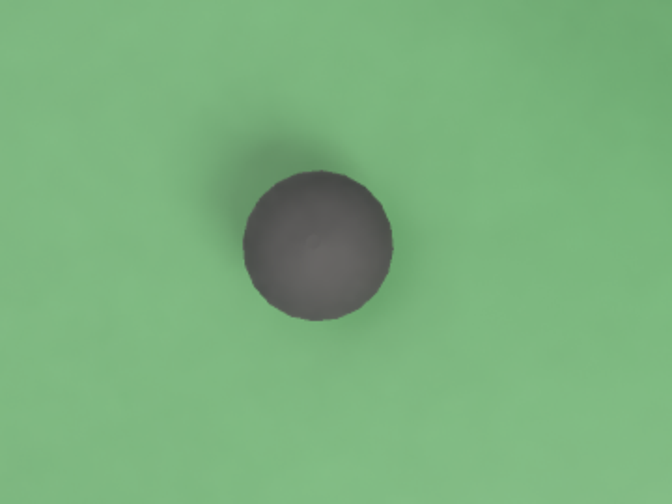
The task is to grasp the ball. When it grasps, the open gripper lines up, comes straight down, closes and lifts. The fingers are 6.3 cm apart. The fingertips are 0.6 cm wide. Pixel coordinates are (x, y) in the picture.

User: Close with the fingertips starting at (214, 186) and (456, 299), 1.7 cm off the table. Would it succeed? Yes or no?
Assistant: Yes
